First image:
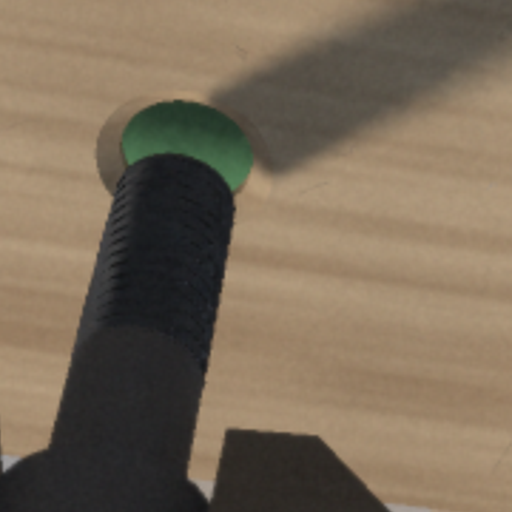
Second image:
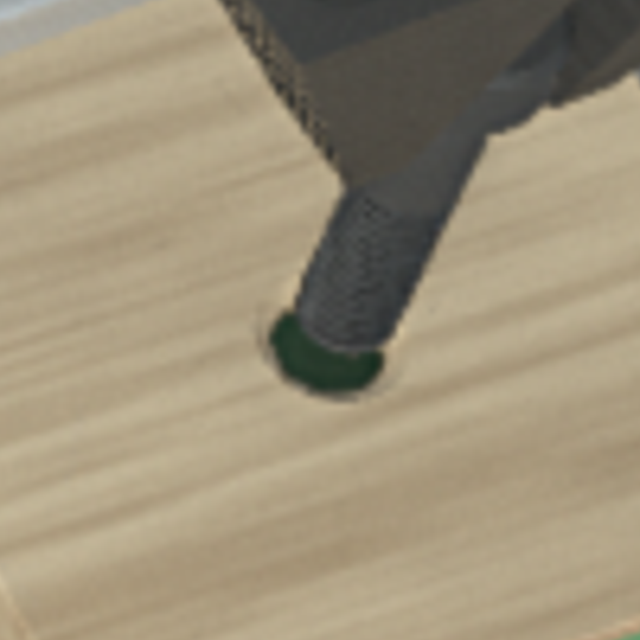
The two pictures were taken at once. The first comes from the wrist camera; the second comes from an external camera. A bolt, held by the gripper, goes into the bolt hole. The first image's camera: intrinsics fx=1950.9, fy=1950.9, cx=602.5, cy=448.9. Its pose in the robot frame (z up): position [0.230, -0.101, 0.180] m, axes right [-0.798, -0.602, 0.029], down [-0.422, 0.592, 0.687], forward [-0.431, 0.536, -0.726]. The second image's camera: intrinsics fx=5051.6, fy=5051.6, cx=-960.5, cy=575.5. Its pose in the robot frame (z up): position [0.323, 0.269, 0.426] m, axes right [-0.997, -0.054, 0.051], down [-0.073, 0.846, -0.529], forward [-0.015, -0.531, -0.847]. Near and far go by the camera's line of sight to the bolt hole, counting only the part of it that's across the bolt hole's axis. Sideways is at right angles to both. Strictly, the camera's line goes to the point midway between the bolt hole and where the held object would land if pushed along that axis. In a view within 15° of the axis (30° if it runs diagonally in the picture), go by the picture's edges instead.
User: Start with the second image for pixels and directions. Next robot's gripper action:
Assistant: It's lined up and straight, so push it straight in.

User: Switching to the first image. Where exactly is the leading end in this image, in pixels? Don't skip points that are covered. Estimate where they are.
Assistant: (176, 199)

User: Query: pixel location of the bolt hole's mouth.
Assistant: (184, 164)

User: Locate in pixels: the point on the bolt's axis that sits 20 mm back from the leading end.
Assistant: (140, 359)

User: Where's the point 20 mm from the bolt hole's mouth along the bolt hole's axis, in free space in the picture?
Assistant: (151, 317)

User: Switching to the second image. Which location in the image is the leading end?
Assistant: (345, 312)

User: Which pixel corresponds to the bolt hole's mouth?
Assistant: (331, 337)

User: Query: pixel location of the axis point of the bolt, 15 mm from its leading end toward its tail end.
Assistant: (390, 217)

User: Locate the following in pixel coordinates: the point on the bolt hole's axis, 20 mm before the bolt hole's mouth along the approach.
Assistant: (391, 211)

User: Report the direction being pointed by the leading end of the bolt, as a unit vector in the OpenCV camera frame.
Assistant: [-0.05, 0.53, 0.85]

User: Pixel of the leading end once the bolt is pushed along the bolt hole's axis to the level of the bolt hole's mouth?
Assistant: (332, 340)

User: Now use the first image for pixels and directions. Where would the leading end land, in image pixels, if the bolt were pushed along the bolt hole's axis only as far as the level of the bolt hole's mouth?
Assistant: (183, 167)
